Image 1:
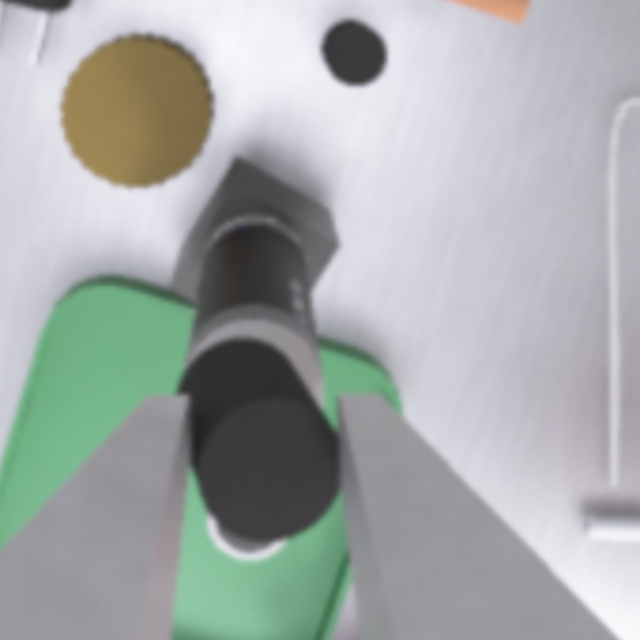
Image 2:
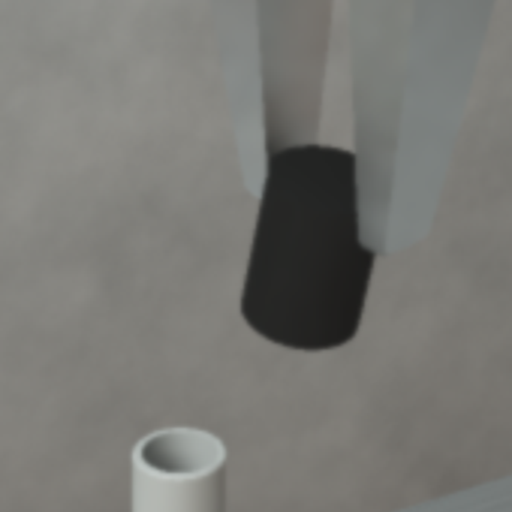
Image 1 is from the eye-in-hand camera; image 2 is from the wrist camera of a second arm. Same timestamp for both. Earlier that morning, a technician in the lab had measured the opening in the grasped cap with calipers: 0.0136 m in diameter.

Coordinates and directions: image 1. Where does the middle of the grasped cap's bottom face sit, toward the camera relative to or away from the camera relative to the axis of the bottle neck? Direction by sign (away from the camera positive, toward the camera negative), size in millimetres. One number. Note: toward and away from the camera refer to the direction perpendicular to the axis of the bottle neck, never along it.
-24

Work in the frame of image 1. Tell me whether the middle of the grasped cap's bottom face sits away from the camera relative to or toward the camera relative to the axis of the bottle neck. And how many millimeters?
toward, 24 mm
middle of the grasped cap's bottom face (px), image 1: (238, 398)
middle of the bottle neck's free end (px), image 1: (250, 519)
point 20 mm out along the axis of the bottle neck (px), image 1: (249, 594)
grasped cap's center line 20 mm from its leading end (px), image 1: (266, 459)
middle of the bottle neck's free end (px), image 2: (179, 452)
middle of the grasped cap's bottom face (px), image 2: (299, 314)
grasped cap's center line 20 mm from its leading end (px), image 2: (324, 198)
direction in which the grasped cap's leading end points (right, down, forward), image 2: [-0.19, 0.88, 0.43]
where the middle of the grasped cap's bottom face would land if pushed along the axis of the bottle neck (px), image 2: (297, 389)
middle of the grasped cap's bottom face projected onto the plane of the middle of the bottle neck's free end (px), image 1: (240, 366)
